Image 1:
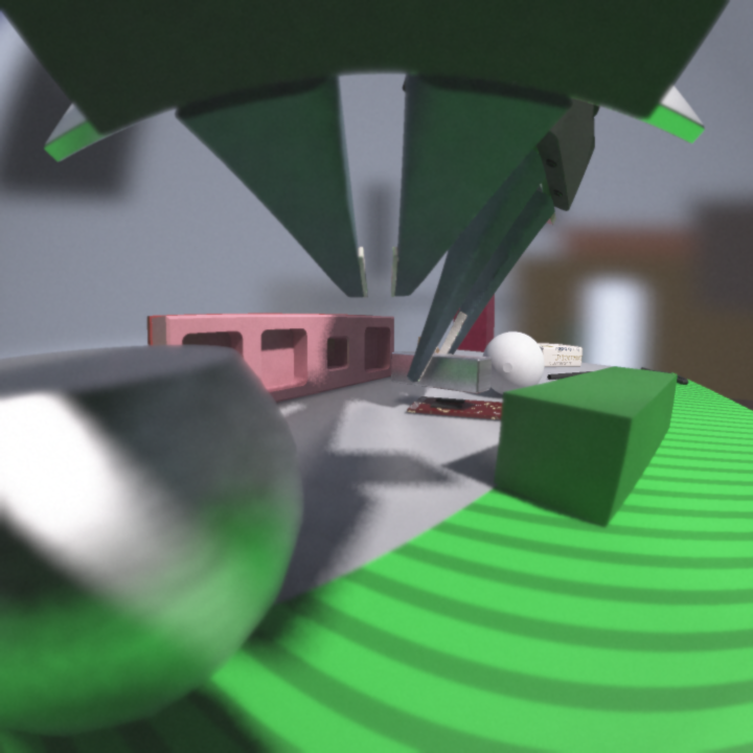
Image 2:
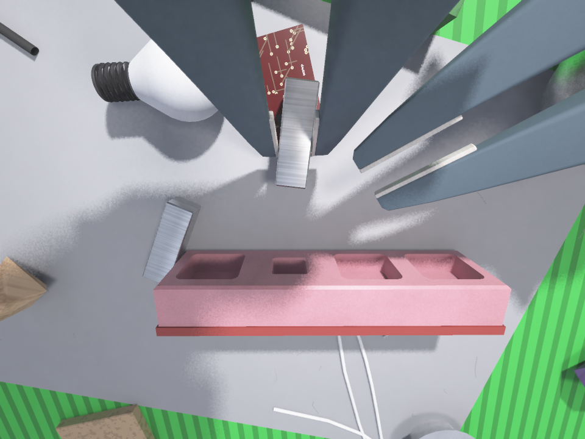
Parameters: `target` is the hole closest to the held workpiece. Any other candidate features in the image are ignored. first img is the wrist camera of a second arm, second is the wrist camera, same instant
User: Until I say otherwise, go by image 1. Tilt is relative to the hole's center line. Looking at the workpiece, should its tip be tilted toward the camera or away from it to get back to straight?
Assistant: toward
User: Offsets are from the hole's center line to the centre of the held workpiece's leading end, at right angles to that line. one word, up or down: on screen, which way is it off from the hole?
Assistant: down
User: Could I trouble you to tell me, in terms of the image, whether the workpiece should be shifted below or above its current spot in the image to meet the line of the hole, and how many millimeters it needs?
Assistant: Above, 4 mm
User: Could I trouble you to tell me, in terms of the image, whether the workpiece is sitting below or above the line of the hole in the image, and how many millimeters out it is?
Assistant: Below, 4 mm
